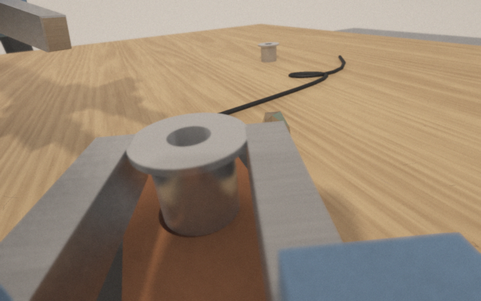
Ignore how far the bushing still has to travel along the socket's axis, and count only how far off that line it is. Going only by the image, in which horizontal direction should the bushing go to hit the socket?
Leftward

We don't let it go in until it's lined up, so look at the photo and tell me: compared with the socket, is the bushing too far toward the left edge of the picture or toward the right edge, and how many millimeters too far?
Toward the right edge, 0.8 mm
